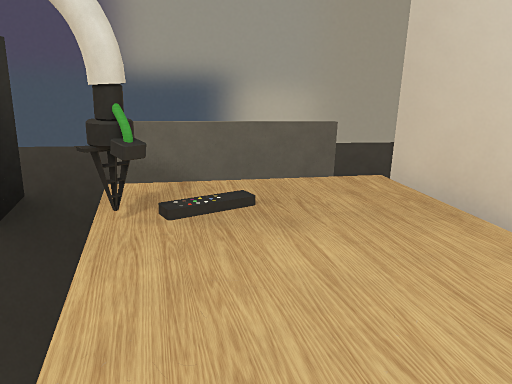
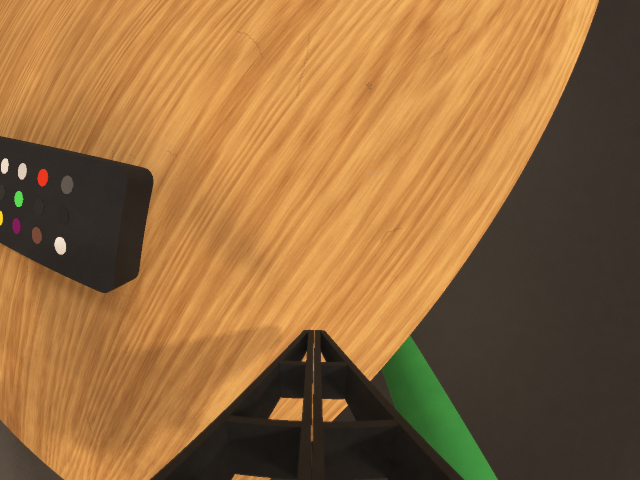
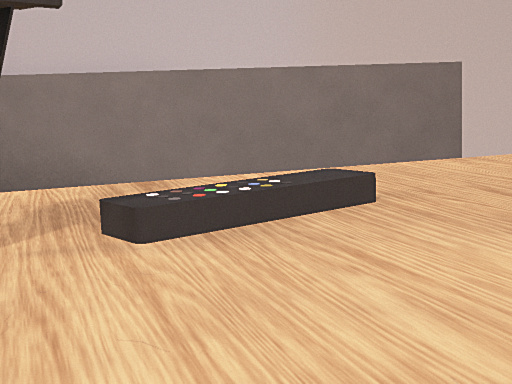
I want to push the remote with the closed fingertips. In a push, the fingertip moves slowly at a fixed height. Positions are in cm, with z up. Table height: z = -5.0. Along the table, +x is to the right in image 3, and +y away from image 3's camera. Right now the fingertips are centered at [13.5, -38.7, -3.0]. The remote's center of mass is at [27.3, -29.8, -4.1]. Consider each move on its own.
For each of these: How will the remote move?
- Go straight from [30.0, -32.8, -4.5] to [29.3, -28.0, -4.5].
It slides, and turns counterclockwise by about 20° (seen from above).
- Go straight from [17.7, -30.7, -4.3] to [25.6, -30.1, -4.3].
It slides, and turns counterclockwise by about 10° (seen from above).
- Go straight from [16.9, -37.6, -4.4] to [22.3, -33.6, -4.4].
It slides along with almost no turn.
